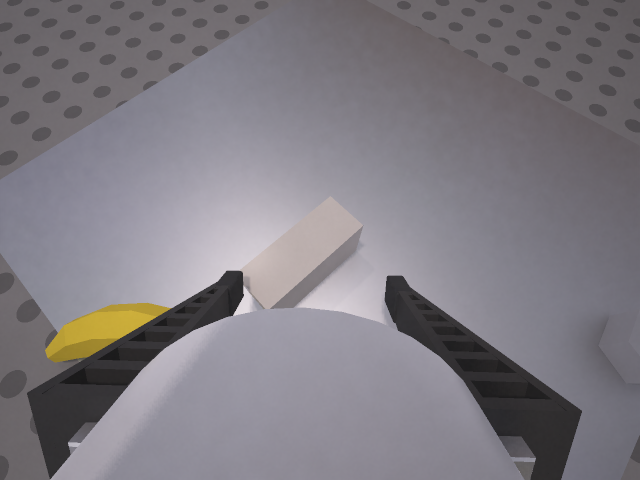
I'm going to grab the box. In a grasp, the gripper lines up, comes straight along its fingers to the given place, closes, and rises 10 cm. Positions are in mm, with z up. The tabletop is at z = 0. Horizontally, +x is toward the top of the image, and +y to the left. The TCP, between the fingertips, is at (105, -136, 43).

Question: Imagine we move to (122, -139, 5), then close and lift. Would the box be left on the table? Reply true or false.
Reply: true

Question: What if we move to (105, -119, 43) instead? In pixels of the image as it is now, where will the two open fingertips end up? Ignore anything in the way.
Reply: (209, 284) and (351, 288)

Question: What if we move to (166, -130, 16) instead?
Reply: (252, 205) and (360, 208)

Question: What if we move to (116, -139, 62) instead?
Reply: (244, 247) and (399, 252)
